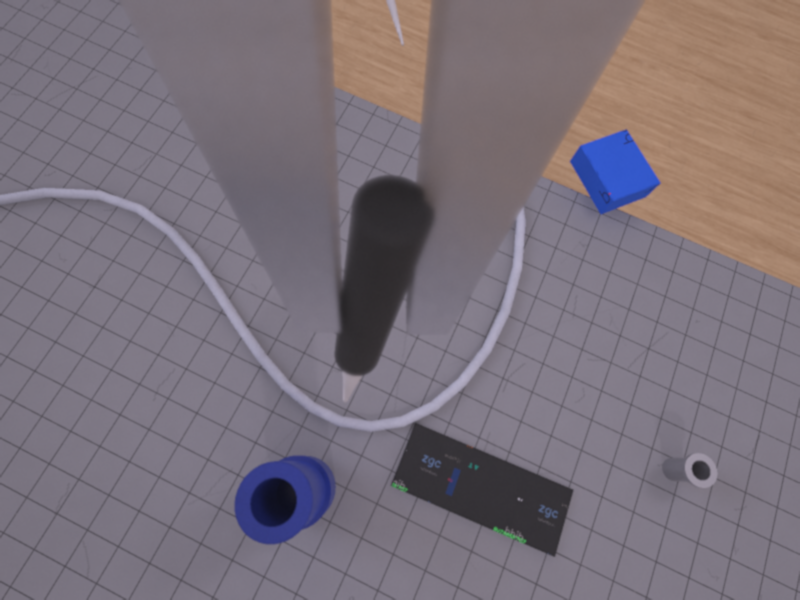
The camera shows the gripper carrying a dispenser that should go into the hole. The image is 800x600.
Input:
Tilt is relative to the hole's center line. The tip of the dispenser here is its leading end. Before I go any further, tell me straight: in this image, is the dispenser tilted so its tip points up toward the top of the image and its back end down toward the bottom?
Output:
No
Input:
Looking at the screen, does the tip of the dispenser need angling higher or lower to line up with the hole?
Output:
Higher
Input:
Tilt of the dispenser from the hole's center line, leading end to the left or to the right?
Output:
left
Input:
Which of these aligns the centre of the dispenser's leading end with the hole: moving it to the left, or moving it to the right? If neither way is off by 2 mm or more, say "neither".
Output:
left
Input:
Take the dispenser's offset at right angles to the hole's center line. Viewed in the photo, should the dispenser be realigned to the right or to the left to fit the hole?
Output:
Left
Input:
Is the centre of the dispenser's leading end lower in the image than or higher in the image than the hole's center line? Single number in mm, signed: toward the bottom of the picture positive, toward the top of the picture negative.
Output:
-29
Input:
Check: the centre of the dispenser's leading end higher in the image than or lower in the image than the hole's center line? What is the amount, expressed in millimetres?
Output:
higher, 29 mm
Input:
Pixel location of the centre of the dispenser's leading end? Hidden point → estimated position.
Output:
(345, 400)
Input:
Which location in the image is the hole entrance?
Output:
(273, 502)
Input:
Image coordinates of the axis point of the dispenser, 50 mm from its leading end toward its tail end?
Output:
(359, 346)
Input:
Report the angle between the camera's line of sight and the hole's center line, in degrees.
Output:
11 degrees
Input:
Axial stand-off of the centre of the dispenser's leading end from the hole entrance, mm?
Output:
Hard to tell when looking along the axis: roughly 0 to 17 mm. A side view would help.
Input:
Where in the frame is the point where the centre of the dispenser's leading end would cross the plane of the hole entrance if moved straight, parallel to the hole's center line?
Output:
(347, 404)
